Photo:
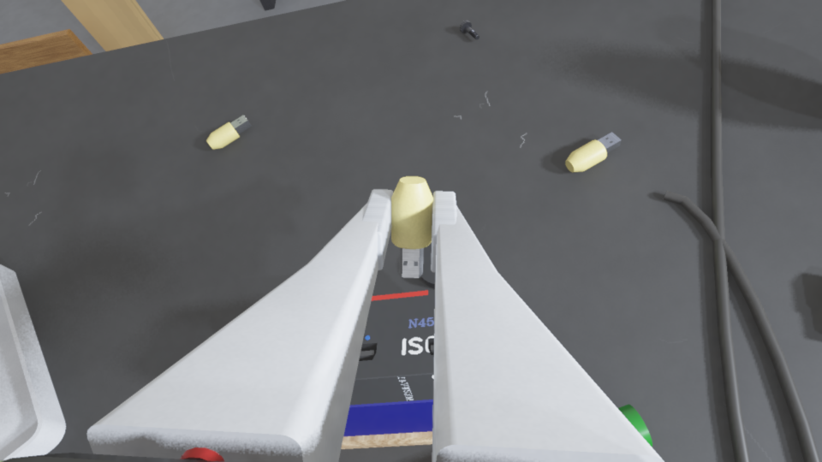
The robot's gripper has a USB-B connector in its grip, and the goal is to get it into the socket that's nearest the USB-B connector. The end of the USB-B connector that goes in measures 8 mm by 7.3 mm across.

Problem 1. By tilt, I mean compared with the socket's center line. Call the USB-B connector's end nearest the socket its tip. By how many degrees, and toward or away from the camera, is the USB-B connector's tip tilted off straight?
15 degrees, toward the camera.
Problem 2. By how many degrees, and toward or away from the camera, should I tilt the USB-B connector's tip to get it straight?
15 degrees, away from the camera.
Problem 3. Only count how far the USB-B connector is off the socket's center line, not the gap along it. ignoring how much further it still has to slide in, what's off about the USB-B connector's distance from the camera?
it's too far
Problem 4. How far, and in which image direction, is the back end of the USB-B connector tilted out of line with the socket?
14° to the right
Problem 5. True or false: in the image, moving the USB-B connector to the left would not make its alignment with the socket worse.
False
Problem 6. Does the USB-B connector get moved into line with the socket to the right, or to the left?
right
